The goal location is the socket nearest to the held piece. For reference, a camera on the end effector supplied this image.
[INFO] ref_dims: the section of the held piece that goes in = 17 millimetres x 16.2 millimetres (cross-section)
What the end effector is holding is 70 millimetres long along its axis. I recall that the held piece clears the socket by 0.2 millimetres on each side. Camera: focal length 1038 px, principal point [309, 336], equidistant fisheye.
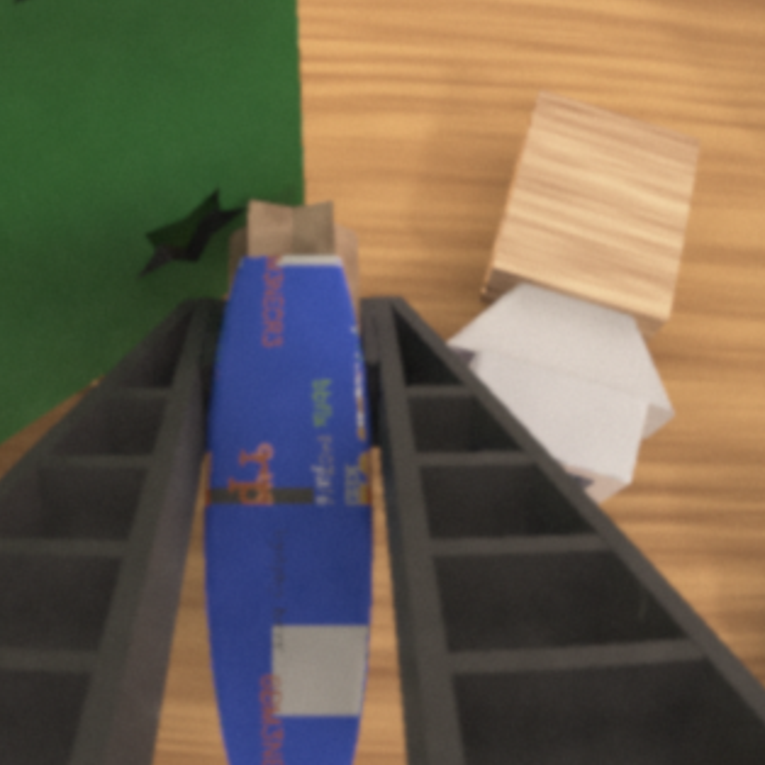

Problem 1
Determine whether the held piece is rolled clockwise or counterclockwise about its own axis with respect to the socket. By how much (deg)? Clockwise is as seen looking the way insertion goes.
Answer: 0°

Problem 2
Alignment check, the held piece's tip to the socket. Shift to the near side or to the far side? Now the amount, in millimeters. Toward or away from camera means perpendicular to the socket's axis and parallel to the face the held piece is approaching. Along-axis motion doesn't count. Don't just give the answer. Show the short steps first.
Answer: Tip at [293, 223], socket at [189, 235]
Gap along the axis ≈ 4.7 mm
Pushed straight in, it lands at [273, 197]
Its miss has a component of 20.5 px to the far side
Scale that way ≈ 3.07 px/mm
Offset = 20.5 / 3.07 = 6.7 mm
Final answer: Near side, 6.7 mm

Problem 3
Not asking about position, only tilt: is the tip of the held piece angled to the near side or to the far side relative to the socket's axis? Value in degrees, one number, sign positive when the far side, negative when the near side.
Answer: 8

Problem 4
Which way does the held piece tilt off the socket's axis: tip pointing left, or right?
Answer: Right
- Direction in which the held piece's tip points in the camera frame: [-0.01, -0.94, 0.33]
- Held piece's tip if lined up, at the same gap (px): [209, 262]
